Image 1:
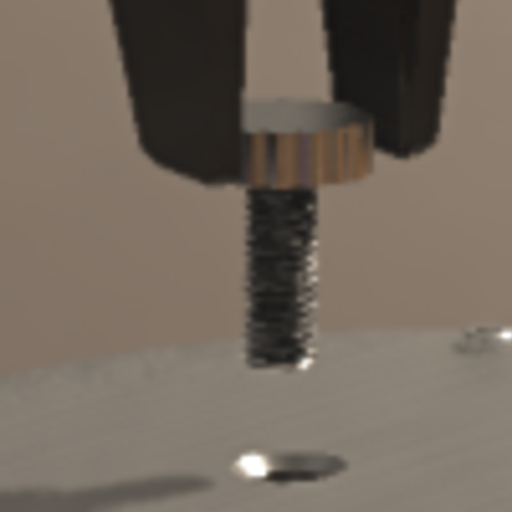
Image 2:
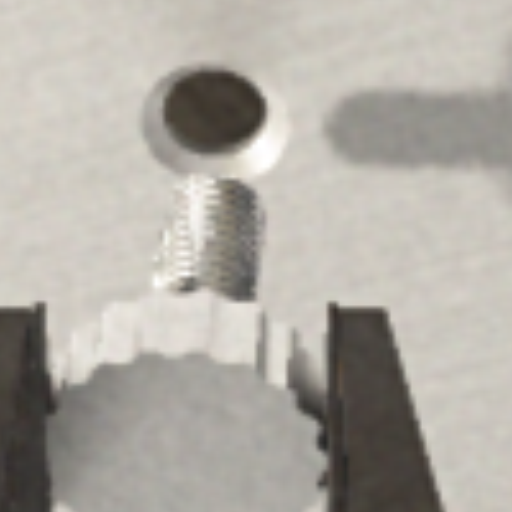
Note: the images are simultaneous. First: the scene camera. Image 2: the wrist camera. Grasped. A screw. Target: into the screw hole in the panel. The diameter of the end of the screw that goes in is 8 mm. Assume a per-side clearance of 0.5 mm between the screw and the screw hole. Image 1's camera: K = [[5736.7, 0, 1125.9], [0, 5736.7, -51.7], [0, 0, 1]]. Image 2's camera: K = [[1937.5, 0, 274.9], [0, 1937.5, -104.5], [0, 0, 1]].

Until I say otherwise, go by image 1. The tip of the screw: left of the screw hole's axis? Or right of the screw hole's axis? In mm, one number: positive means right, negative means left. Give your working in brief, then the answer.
Tip at [279, 362], screw hole at [289, 467]
Gap along the axis ≈ 11.5 mm
Pushed straight in, it lands at [282, 467]
Its miss has a component of 7.2 px left
Scale that way ≈ 9.48 px/mm
Offset = 7.2 / 9.48 = 0.8 mm
Final answer: -0.8

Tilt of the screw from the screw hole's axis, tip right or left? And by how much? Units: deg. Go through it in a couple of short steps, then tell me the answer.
Tip at [279, 362]
20 mm back along its center line: [281, 178]
If it were straight, that would be at [275, 178]
The difference has a component of 5.8 px right
At about 9.57 px/mm, that's 5.8 / 9.57 = 0.6 mm
Its back end leans asin(0.6 / 20) = 2° that way, so its tip points left
Final answer: Left, 2°
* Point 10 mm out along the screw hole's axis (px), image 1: [287, 376]
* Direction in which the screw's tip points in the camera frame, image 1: [-0.03, 0.99, 0.16]
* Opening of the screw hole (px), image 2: [214, 124]
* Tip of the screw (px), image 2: [216, 212]
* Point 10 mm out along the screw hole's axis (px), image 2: [208, 197]
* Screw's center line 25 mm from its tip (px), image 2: [185, 442]
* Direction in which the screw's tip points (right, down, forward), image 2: [0.06, -0.47, 0.88]
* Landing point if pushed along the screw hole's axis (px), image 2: [223, 126]
